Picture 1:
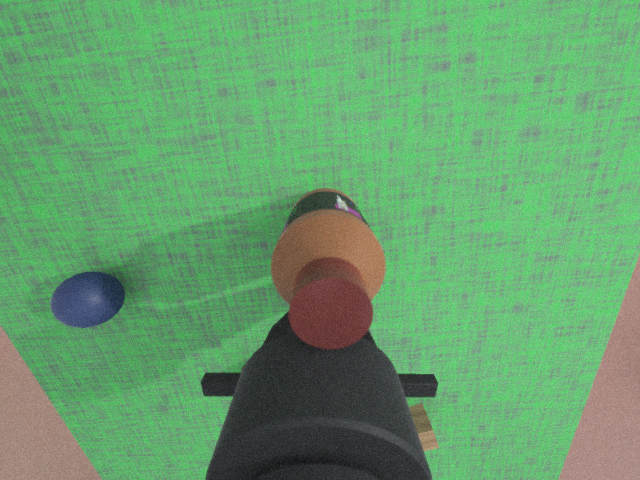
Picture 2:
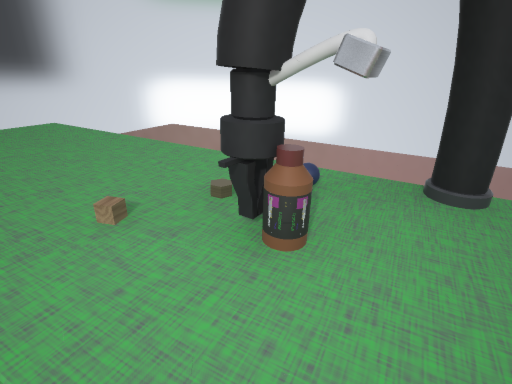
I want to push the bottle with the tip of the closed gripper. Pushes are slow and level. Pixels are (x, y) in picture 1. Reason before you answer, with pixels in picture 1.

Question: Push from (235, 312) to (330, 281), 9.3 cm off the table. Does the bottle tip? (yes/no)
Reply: Center of mass: (326, 246)
The push is 9.3 cm up, and the edge of the base is 2.6 cm past the center of mass.
Tipping takes table friction over about 0.3, and most tables have more.
Answer: yes
